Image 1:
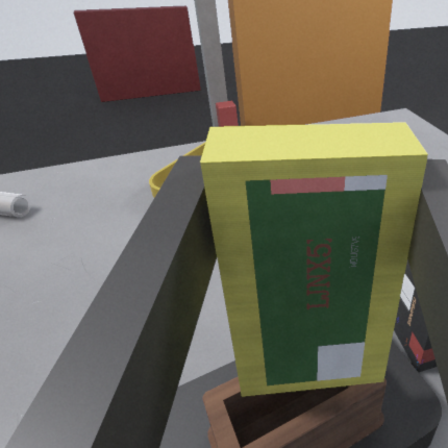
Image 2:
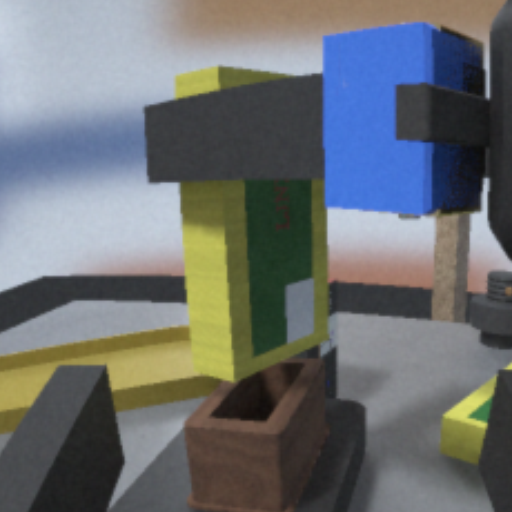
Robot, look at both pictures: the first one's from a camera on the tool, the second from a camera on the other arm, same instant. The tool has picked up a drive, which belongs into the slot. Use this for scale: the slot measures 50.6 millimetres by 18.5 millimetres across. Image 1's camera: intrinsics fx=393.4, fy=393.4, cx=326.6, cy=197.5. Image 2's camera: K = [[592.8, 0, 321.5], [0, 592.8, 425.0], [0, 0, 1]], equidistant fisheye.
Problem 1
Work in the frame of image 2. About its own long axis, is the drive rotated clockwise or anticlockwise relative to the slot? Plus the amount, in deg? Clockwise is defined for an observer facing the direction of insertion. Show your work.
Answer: Across its lower end, its midline runs from [246, 350] to [286, 358]
Matched to the slot, that would run from [240, 353] to [290, 355]
So it's rolled about 23° clockwise
Final answer: clockwise, 23°
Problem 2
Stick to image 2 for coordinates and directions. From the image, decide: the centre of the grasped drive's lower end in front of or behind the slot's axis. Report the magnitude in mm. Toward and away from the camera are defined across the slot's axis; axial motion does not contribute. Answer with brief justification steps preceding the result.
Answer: Image 2: lower end at [265, 354], slot at [261, 387]
Image 1: lower end at [311, 366], slot at [296, 388]
Let g be the gap along the axis, d the offset away from image 2's camera, and s the offset to the right in image 2
s ≈ 1.9 mm
In image 2 it looks 11.2 mm out along the axis: 0.93 g + 0.38 d = 11.2
In image 1 it looks 5.8 mm across the axis (right is positive): 0.73 d + 0.68 s = 5.8
Solving: g = 9.5 mm, d = 6.2 mm
Final answer: behind, 6.2 mm
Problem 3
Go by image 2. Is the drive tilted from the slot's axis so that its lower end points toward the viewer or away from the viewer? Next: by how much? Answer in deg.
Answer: 0°
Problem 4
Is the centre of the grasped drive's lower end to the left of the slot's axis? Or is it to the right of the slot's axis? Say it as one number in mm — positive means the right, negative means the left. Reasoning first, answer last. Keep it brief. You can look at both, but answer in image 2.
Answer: Lower end at [265, 354], slot at [261, 387]
Gap along the axis ≈ 9.6 mm
Pushed straight in, it lands at [266, 380]
Its miss has a component of 5.5 px to the right
Scale that way ≈ 2.95 px/mm
Offset = 5.5 / 2.95 = 1.9 mm
Final answer: 1.9
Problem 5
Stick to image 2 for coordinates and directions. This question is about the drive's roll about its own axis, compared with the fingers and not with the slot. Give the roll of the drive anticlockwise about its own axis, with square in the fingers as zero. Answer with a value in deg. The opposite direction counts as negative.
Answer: 6
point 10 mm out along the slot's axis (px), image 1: [296, 373]
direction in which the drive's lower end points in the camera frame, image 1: [-0.03, 0.82, 0.57]
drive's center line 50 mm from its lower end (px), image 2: [258, 205]
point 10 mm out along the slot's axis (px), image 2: [260, 359]
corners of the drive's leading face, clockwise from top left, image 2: [194, 371], [290, 332], [328, 339], [234, 382]
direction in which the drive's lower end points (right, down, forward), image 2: [0.02, 0.90, 0.43]
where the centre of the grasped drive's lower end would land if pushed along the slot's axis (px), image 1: [311, 380]
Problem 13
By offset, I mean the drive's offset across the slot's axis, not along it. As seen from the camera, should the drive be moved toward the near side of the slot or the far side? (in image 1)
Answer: near
